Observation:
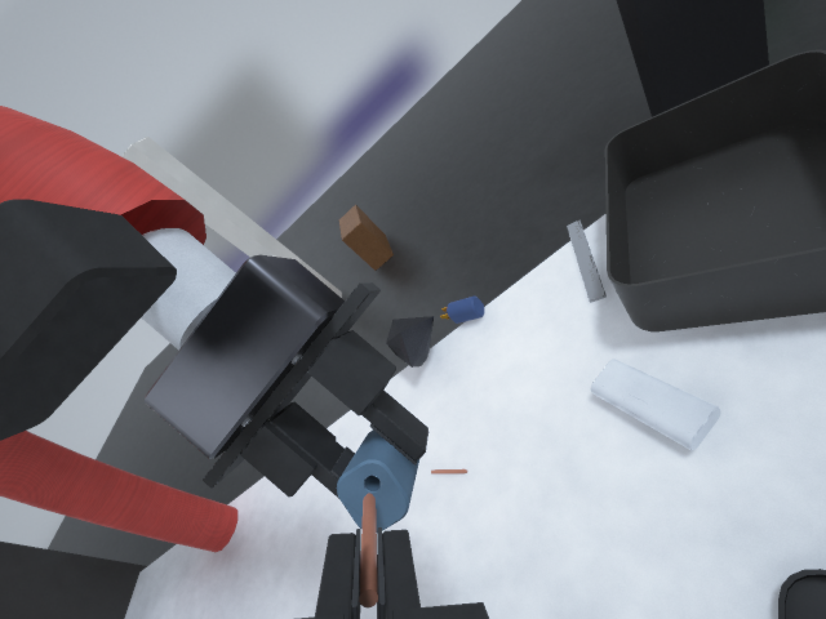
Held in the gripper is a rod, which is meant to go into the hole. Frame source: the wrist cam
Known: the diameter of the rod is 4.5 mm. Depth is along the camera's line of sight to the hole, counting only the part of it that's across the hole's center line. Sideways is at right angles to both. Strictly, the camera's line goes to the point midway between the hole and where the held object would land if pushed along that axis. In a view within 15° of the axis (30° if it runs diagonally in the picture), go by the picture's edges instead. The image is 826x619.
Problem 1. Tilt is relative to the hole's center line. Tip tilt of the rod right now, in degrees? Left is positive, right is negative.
+12°

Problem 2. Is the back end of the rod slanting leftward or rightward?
It slants rightward.

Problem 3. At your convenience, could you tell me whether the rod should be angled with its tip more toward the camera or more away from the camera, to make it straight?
Toward

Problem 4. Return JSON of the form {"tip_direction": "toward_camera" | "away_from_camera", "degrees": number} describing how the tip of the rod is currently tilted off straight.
{"tip_direction": "away_from_camera", "degrees": 7}

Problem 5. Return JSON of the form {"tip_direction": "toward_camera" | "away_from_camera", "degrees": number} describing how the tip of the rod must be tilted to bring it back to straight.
{"tip_direction": "toward_camera", "degrees": 7}

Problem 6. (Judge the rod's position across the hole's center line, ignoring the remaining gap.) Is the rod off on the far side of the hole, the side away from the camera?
Yes

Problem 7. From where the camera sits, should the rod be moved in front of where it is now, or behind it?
in front

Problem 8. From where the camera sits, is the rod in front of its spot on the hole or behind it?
behind
